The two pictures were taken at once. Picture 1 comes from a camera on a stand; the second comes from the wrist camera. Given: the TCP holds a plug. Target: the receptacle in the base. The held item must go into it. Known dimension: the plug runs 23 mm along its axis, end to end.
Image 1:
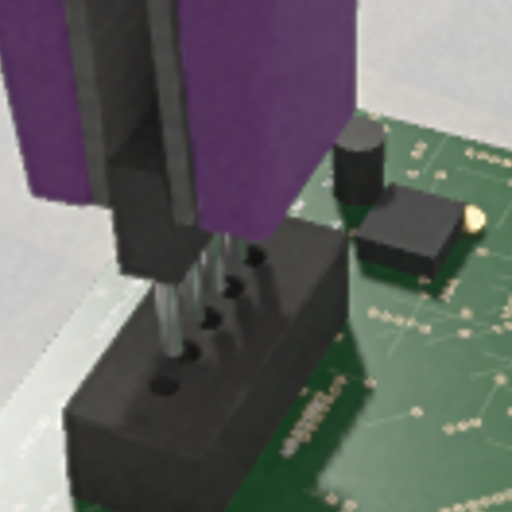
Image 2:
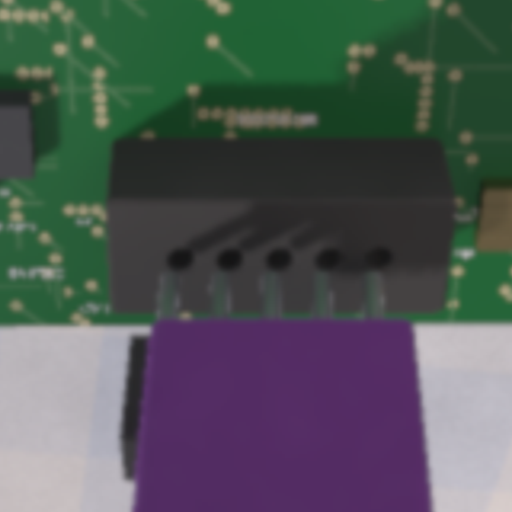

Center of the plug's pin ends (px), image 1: (215, 287)
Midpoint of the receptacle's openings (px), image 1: (209, 318)
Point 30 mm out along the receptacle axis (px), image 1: (200, 78)
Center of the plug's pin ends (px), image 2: (271, 278)
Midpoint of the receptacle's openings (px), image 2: (280, 260)
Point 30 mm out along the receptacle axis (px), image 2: (295, 477)
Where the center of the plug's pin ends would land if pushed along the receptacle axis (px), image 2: (269, 257)
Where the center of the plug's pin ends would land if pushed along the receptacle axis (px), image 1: (216, 312)
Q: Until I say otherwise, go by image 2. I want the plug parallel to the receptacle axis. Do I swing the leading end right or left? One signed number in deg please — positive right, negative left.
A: -2.8
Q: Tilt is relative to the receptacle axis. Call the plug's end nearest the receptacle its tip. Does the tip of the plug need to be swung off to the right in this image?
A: No.
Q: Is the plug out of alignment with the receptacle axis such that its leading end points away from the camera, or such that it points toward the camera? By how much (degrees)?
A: Toward, 5.0°
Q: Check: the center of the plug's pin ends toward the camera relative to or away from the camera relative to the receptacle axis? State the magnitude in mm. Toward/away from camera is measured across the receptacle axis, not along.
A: 0 mm
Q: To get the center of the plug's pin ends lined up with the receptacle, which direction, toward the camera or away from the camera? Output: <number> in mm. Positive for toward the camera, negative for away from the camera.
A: 0
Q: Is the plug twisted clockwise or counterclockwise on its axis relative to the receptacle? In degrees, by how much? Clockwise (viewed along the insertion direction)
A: Counterclockwise, 2.0°
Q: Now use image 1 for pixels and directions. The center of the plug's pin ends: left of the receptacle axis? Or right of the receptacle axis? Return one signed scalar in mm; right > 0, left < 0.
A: 1
